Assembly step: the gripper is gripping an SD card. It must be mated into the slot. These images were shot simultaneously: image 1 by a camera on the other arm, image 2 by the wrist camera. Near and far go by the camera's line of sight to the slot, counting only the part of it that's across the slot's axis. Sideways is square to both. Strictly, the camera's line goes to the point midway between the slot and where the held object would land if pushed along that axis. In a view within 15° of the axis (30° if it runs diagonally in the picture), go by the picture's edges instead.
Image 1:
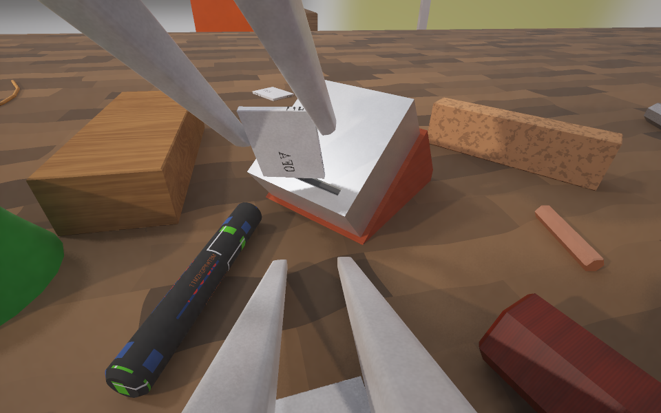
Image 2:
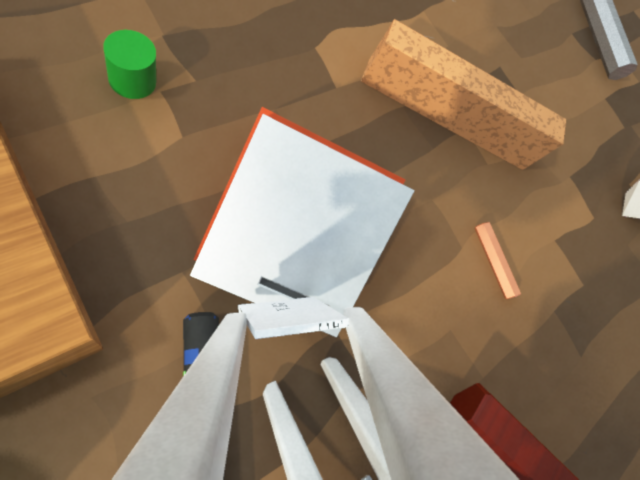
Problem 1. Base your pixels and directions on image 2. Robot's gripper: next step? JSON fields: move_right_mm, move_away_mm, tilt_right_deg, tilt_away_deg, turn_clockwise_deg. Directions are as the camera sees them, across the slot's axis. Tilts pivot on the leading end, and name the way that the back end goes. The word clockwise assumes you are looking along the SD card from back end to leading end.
{"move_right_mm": 5.6, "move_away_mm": -0.3, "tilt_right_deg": -13, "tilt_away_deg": 10, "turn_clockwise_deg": 27}
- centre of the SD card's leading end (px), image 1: [294, 175]
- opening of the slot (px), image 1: [313, 181]
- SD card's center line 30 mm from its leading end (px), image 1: [276, 113]
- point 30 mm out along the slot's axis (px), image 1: [278, 136]
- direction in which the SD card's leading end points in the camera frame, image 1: [0.10, 0.57, 0.82]
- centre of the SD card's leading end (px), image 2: [277, 304]
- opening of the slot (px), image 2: [294, 295]
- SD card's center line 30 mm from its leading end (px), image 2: [301, 326]
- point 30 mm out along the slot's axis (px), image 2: [297, 335]
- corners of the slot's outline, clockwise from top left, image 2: [261, 277], [328, 306], [325, 312], [258, 284]
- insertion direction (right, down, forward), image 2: [-0.08, -0.23, 0.97]
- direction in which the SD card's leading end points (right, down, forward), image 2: [-0.30, -0.05, 0.95]
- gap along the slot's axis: 6 mm
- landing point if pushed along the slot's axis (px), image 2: [277, 296]
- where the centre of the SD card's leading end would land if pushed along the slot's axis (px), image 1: [300, 183]
